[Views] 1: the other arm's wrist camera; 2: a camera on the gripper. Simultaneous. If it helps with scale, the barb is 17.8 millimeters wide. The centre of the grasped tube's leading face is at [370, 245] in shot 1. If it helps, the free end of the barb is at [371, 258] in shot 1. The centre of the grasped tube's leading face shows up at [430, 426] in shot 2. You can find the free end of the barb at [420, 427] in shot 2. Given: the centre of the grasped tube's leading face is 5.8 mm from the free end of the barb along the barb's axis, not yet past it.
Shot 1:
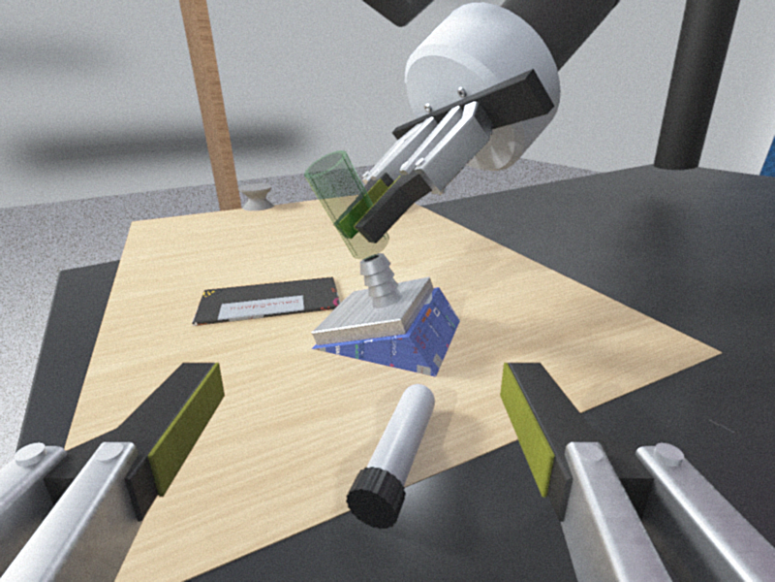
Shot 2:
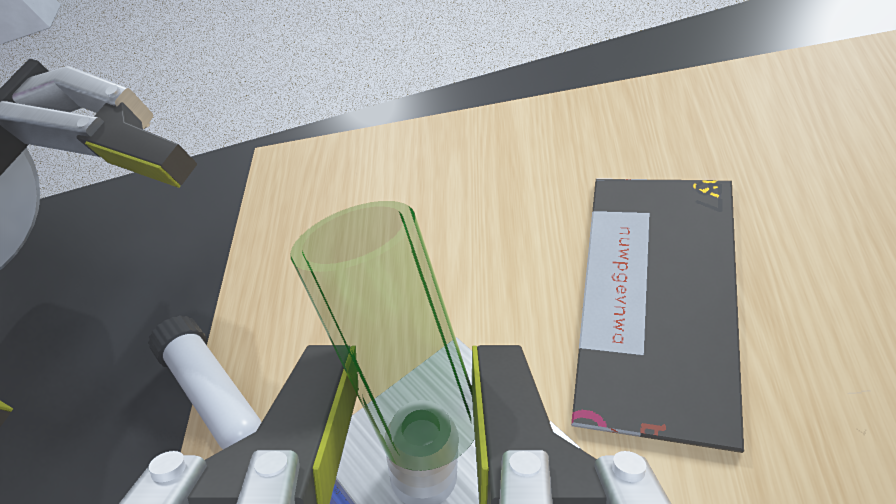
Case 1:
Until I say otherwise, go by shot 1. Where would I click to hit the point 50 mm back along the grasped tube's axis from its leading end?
[325, 163]
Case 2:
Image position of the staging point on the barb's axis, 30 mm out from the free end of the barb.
[351, 204]
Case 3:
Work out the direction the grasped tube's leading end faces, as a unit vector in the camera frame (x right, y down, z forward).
[0.40, 0.70, 0.60]
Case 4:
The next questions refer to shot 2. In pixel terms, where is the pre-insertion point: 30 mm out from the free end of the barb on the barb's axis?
[416, 352]
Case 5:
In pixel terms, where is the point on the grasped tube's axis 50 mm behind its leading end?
[352, 233]
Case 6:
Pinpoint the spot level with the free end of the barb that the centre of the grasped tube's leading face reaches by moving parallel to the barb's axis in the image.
[431, 438]
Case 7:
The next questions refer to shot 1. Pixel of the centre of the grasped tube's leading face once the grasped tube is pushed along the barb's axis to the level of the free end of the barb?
[374, 255]
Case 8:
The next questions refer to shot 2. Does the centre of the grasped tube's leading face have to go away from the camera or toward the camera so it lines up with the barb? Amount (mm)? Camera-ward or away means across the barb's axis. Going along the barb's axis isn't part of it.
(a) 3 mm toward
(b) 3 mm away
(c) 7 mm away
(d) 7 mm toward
b
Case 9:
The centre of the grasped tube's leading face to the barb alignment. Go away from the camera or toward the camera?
Away
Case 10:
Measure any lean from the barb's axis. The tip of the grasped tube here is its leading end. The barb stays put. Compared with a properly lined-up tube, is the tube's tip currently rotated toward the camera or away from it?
The tip is rotated 15° toward the camera.
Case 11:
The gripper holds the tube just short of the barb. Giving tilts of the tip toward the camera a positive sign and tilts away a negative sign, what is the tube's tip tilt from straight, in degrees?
+15°
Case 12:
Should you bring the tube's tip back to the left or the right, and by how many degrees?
The left, 14°
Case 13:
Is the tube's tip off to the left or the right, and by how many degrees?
The right, 14°
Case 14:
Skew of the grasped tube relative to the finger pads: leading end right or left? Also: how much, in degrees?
Right, 15 degrees
